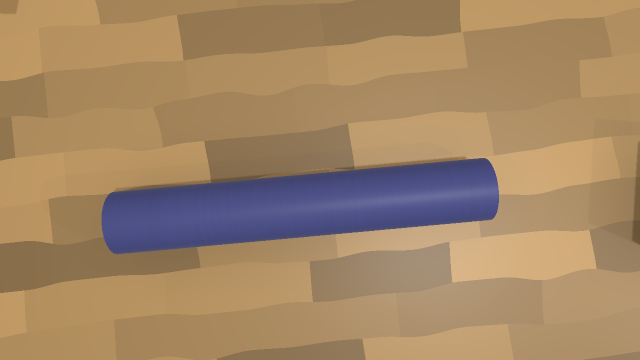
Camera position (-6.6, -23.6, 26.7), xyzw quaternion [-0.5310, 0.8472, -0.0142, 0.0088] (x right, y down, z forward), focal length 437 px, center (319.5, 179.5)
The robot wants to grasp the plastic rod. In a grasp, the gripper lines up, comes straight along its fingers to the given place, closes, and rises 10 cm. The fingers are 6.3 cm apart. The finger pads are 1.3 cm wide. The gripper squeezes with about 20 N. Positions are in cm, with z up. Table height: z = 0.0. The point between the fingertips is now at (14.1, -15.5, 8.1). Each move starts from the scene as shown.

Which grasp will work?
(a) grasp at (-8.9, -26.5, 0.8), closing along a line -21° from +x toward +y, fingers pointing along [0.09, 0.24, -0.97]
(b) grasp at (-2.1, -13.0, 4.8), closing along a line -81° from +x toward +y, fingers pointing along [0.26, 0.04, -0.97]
(a)
